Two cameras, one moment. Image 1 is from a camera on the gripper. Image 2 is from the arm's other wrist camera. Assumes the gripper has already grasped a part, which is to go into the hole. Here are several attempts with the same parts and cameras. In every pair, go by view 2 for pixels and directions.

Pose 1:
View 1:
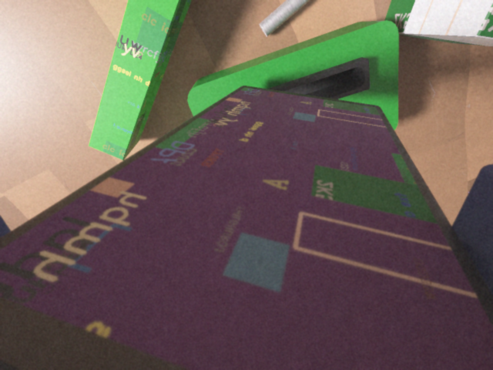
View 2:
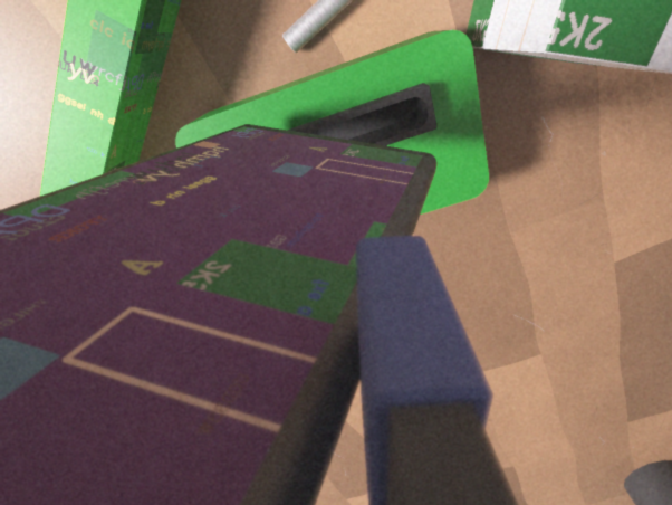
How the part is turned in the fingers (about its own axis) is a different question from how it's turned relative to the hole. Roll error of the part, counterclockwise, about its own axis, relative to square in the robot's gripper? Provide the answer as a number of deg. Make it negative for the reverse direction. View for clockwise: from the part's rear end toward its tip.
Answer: -7

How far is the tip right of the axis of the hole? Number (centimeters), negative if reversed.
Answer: -0.01

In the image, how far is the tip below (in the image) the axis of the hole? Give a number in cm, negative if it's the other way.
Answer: -0.03

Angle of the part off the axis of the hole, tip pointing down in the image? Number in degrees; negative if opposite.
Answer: 0
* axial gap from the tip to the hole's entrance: 1.63 cm

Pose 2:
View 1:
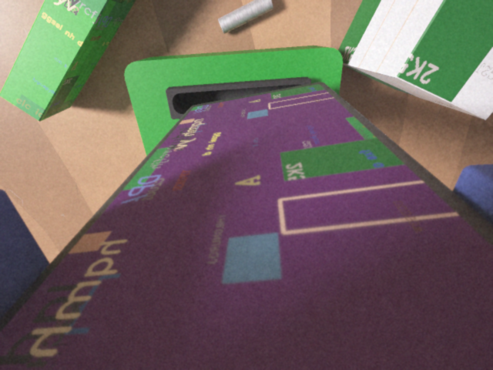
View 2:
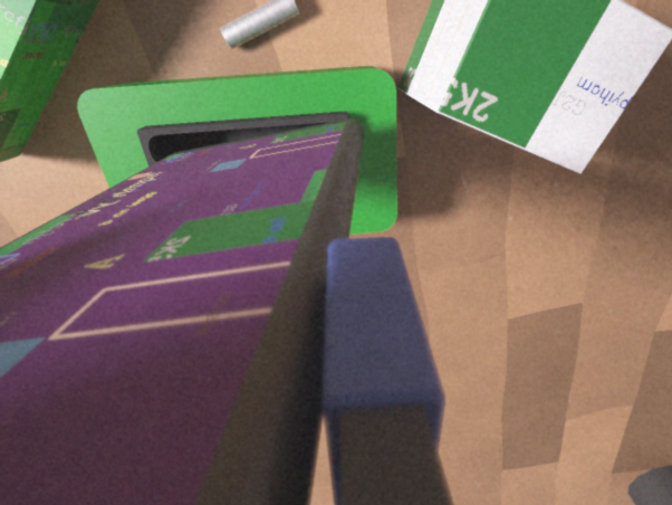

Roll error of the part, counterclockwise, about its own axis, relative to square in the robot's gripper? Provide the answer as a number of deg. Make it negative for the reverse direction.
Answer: 9

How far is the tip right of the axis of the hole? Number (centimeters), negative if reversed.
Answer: 0.80

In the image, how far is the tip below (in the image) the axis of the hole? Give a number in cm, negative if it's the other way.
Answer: -0.03

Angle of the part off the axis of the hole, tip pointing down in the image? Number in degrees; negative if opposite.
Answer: -1
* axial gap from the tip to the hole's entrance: 1.05 cm

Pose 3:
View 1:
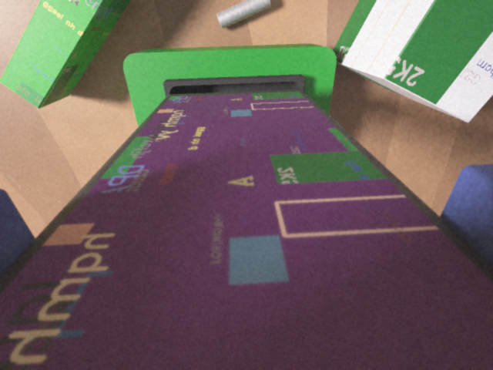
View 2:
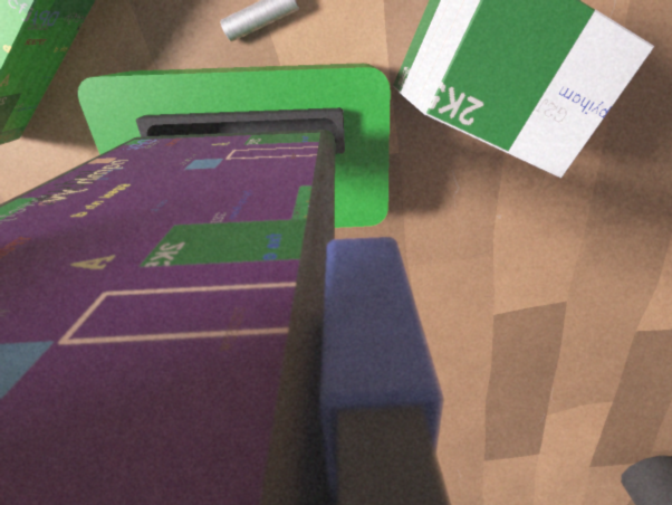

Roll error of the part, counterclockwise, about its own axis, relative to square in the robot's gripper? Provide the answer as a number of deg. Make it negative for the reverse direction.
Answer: 0

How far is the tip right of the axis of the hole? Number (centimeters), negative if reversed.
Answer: 0.00

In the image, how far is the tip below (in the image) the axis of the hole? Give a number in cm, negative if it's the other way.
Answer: 0.00

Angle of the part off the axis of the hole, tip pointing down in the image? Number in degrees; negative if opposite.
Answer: 0
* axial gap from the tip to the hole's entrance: 1.57 cm
